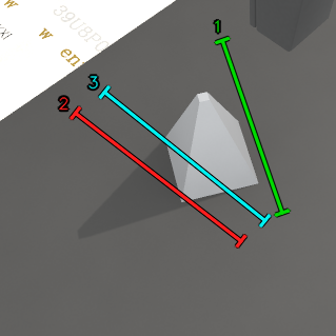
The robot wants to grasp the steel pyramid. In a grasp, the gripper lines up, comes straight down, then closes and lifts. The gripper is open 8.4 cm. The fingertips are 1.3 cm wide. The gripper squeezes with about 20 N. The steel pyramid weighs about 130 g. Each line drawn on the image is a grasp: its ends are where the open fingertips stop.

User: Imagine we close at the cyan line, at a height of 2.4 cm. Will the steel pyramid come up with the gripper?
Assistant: No
